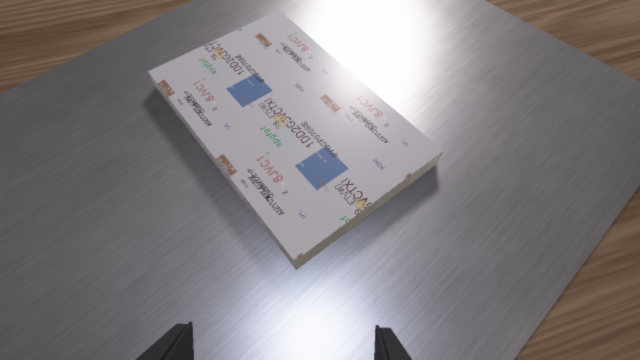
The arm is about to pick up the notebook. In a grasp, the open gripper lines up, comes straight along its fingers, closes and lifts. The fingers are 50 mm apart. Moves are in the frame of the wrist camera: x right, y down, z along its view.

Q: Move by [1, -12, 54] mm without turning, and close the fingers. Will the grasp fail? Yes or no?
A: Yes
